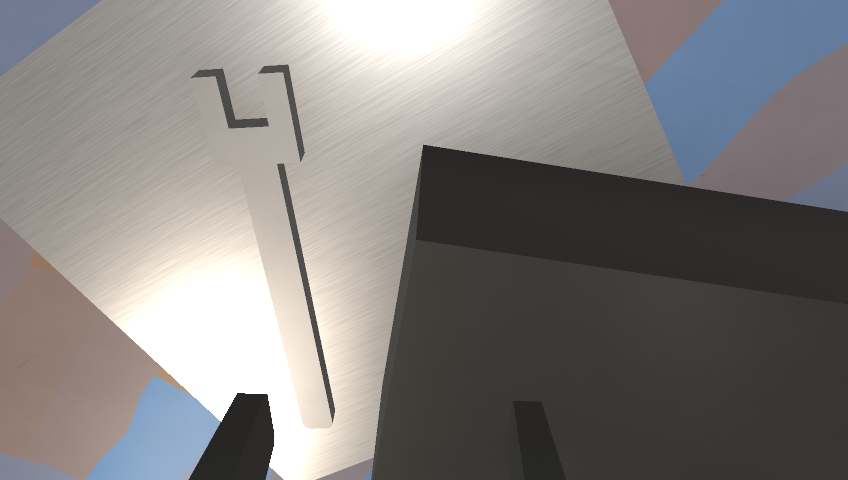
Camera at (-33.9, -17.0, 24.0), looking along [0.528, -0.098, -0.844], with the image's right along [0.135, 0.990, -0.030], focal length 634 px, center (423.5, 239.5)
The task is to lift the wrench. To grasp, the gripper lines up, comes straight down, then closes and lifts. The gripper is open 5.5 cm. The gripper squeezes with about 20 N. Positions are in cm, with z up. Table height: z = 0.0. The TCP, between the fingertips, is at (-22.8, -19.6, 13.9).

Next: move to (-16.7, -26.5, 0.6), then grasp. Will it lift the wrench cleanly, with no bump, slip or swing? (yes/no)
yes

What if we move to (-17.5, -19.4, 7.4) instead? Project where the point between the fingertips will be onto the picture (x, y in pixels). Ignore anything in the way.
(432, 380)

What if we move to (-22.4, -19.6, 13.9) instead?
(392, 430)
